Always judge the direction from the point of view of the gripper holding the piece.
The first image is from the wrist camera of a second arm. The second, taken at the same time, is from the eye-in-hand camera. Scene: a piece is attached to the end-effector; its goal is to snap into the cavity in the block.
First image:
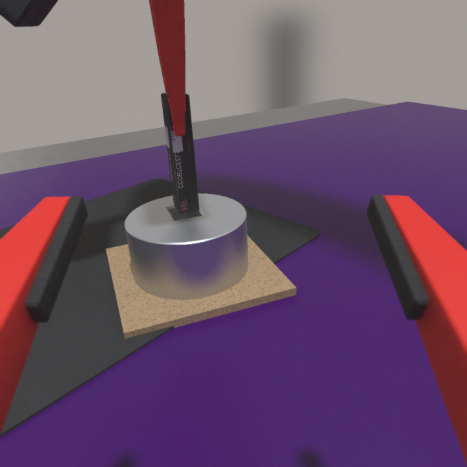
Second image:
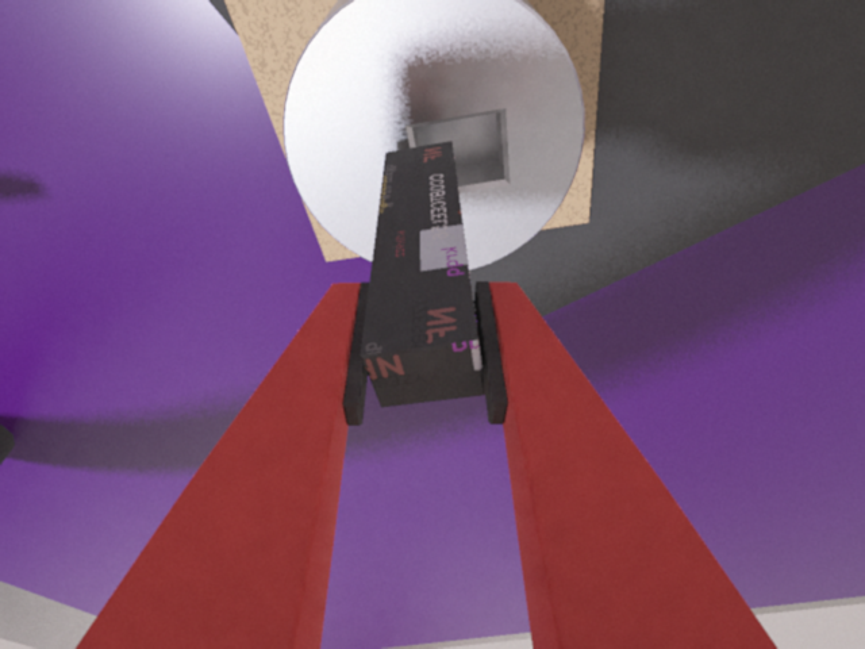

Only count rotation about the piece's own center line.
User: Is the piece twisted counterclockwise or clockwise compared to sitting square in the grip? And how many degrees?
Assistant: Counterclockwise, 10°
